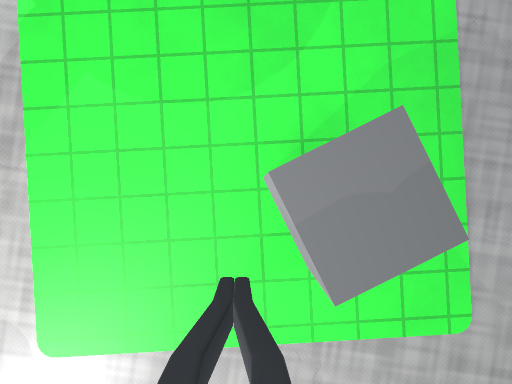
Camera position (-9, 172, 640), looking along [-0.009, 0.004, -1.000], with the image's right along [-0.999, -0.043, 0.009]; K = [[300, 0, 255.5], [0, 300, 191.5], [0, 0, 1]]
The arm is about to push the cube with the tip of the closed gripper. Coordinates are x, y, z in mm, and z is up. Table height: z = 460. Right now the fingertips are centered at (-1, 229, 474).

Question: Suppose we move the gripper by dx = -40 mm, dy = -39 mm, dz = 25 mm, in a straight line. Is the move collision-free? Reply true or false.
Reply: false

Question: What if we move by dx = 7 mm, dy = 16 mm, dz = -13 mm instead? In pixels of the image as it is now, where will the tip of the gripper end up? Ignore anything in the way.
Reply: (224, 309)

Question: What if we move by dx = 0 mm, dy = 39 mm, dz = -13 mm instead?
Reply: (233, 348)

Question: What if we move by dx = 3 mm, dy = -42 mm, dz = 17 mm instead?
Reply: (229, 217)
